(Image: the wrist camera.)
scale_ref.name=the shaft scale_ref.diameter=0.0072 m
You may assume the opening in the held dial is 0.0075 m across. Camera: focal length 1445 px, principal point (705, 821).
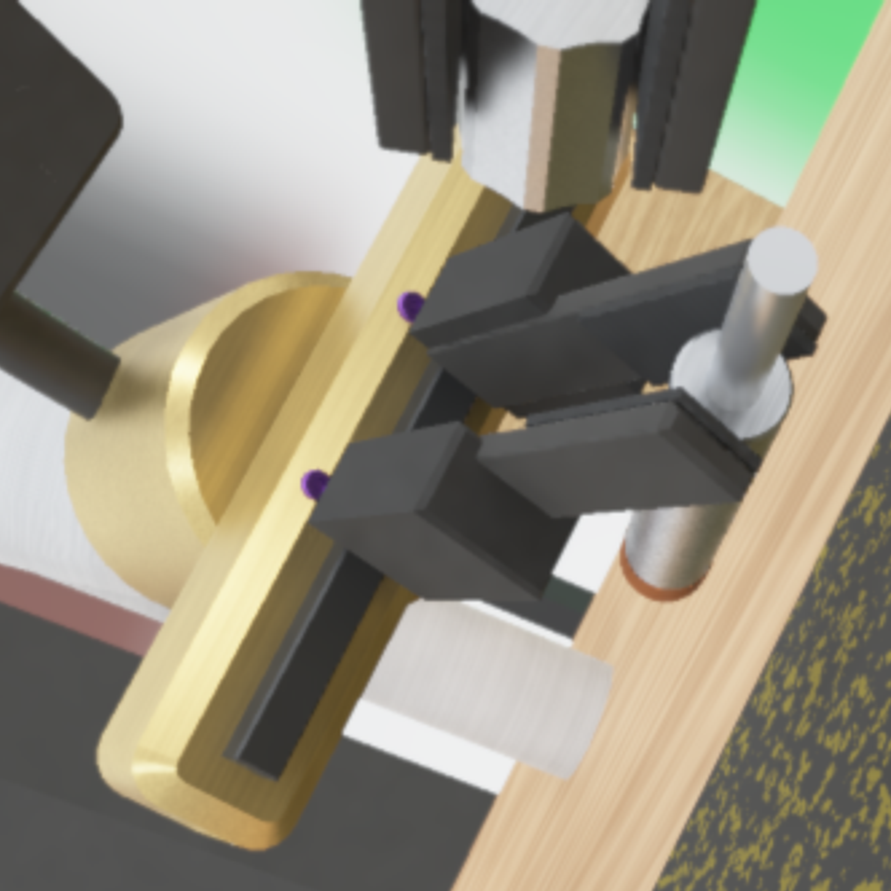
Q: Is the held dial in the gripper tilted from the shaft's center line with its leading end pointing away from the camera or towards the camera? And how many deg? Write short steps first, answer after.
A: If it were straight, the held dial would be seen about 31° from end-on
It's seen about 47° from end-on
Its tail end leans 47 - 31 = 16° away from the camera, so its leading end points towards the camera
Final answer: 16 degrees towards
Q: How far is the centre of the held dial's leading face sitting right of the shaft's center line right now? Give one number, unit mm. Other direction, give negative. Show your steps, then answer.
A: Leading end at (541, 147), shaft at (782, 260)
Gap along the axis ≈ 14.3 mm
Pushed straight on, it lands at (537, 229)
Its miss has a component of 246.8 px left
Scale that way ≈ 10.07 px/mm
Offset = 246.8 / 10.07 = 24.5 mm
Final answer: -24.5
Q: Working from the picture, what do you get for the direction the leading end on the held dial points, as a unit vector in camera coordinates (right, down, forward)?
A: [-0.19, 0.37, 0.91]
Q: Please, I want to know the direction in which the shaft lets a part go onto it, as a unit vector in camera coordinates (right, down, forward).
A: [-0.14, 0.11, 0.98]
